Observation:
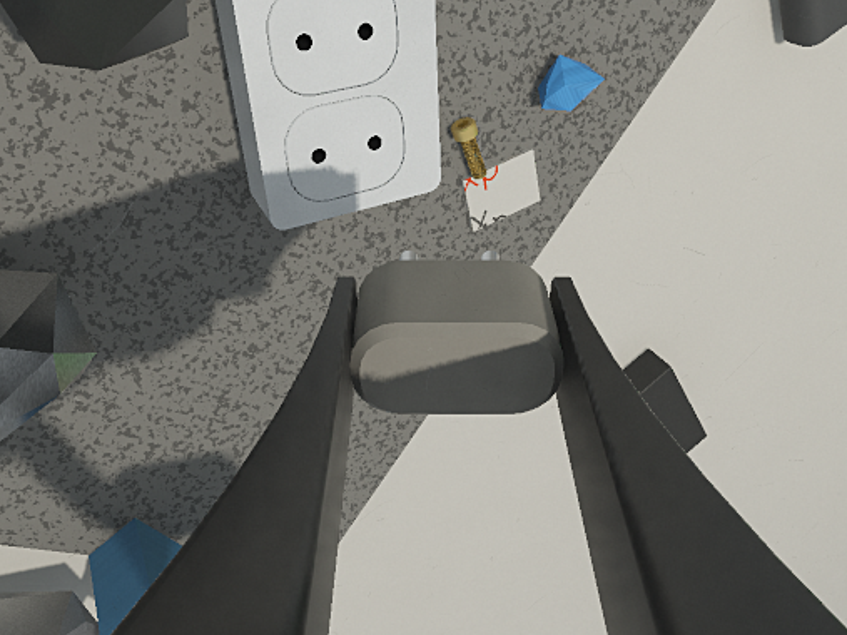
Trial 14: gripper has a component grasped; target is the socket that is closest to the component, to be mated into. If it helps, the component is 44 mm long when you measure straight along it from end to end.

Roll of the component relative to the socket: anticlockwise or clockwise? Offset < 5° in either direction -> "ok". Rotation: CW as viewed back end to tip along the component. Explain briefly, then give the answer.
Across its tip, its midline runs from (399, 257) to (499, 257)
Matched to the socket, that would run from (400, 259) to (499, 255)
So it's rolled about 3° clockwise
So: ok

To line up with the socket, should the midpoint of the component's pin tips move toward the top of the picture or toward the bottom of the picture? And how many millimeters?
Down, 2.4 mm

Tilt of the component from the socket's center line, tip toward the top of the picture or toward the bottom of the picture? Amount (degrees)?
Up, 1°

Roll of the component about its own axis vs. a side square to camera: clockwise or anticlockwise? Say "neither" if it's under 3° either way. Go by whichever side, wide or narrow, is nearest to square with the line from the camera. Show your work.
Across its tip, its midline runs from (399, 257) to (499, 257)
Square to the camera, that would run from (400, 260) to (499, 254)
So it's rolled about 4° clockwise
So: Clockwise

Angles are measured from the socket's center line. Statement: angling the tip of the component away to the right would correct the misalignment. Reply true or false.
false

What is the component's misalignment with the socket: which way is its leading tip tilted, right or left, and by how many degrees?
Right, 26 degrees
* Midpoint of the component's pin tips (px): (449, 257)
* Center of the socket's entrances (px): (347, 149)
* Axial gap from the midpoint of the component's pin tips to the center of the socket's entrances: 78.1 mm
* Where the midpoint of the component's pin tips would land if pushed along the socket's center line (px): (333, 144)
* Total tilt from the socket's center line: 26°
